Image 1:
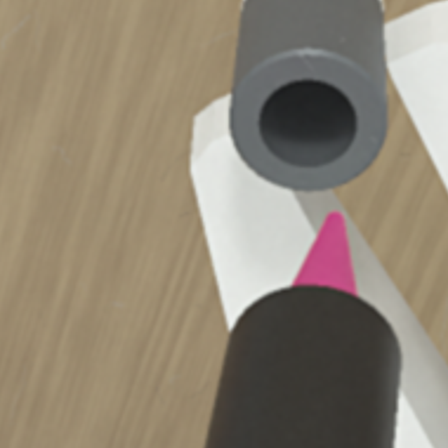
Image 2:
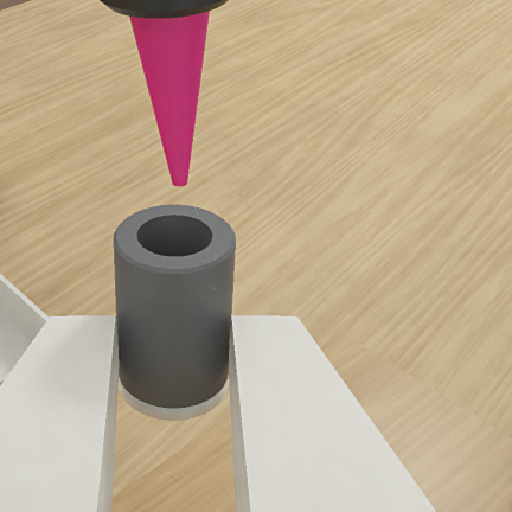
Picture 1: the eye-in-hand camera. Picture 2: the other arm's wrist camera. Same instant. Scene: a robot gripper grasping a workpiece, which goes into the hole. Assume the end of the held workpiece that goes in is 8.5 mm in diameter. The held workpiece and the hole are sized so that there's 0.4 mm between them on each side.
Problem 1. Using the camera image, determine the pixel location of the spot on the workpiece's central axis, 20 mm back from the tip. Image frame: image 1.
(315, 345)
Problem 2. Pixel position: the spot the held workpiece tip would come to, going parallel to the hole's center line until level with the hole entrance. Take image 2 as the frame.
(178, 258)
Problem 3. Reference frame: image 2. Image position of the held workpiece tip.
(179, 183)
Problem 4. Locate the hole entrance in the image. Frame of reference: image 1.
(308, 124)
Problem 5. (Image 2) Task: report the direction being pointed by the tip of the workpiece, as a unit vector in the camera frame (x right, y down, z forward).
[0.06, 0.84, 0.53]
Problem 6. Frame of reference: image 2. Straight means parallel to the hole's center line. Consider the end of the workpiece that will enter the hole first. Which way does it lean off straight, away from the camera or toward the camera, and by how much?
Toward the camera, 2°
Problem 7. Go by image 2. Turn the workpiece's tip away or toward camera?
away
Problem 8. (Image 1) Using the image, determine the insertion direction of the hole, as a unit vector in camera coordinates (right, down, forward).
[0.04, -0.59, 0.81]
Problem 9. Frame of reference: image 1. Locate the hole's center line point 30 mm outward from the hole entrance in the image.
(300, 300)
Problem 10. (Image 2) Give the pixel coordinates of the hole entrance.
(174, 235)
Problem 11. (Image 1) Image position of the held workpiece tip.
(335, 219)
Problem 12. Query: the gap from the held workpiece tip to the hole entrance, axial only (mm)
10.2
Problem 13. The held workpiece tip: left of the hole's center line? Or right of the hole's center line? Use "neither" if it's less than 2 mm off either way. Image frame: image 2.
neither
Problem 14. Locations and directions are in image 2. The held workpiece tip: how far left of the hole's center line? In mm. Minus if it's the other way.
-0.5
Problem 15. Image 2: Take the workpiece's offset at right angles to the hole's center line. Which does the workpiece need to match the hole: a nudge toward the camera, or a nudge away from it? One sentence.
It needs a nudge away from the camera.
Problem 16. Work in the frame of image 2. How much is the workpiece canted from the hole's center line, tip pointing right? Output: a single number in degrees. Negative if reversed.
4
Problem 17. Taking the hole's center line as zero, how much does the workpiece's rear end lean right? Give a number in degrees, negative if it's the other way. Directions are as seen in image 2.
-4
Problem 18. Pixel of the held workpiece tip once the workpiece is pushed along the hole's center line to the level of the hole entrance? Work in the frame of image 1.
(336, 163)
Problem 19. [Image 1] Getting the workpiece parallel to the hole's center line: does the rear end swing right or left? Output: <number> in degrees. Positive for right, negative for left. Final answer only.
4
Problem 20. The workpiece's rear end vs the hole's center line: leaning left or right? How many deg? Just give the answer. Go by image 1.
4 deg left
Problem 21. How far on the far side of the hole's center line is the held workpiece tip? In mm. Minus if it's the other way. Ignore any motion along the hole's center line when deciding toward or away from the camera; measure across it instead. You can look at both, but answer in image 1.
4.2
